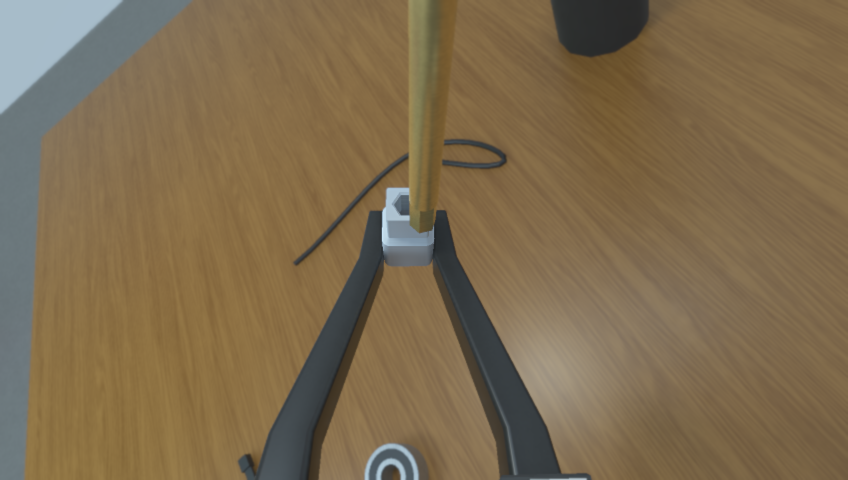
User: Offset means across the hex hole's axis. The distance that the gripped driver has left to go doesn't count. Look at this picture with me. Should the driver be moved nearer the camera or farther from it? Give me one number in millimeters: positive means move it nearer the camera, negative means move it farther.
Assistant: -6.8 mm
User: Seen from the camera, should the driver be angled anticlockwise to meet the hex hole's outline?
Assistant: No
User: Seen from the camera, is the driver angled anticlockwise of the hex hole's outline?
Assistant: Yes
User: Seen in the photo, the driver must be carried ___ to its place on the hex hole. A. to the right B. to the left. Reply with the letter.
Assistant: B
